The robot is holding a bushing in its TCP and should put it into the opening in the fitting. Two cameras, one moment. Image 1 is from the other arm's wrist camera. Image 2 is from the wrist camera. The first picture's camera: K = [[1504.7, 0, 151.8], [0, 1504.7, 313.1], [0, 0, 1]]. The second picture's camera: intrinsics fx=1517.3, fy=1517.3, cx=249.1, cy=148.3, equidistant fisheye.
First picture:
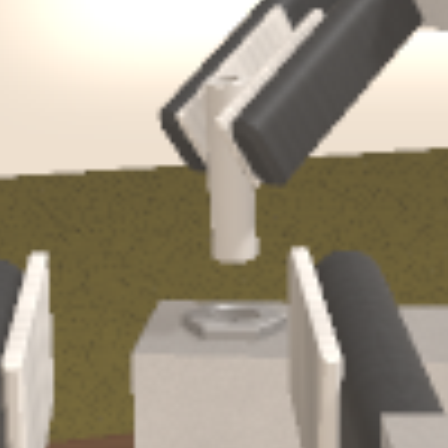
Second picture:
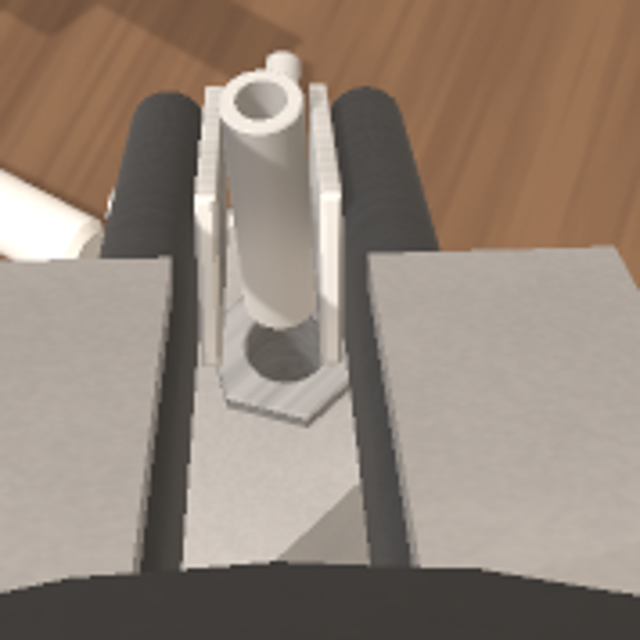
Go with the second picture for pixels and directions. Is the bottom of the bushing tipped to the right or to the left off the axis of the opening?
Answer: right
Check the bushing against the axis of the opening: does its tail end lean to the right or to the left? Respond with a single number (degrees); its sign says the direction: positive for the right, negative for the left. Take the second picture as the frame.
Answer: -2
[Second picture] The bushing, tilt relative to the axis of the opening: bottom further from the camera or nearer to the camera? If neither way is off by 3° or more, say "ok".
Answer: nearer
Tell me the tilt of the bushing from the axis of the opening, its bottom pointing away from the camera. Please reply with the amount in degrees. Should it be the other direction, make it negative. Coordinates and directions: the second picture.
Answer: -6
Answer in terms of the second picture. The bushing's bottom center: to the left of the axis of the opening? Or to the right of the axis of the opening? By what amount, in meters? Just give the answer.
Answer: 0.0004 m left
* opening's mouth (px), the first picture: [233, 313]
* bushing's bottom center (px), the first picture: [235, 255]
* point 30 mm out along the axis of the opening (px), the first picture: [234, 146]
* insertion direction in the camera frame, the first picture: [0.01, 0.96, 0.28]
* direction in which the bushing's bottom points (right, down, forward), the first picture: [0.07, 0.93, 0.36]
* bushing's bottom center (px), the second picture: [280, 298]
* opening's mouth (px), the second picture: [286, 344]
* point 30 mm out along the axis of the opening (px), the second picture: [281, 200]
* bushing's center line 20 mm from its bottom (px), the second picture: [268, 179]
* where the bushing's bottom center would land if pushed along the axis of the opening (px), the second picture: [282, 344]
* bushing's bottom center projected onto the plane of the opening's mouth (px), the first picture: [235, 314]
